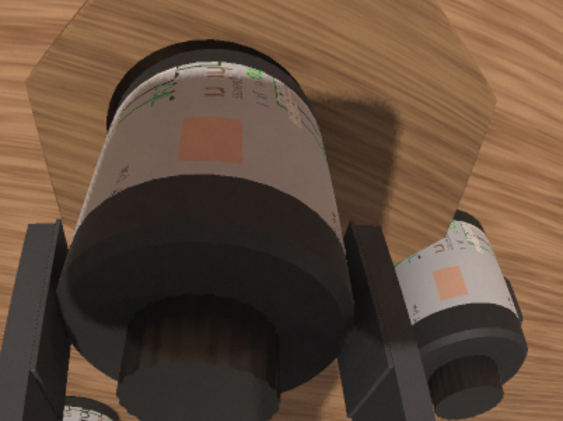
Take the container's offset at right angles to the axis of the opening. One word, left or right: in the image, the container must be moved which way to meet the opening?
left
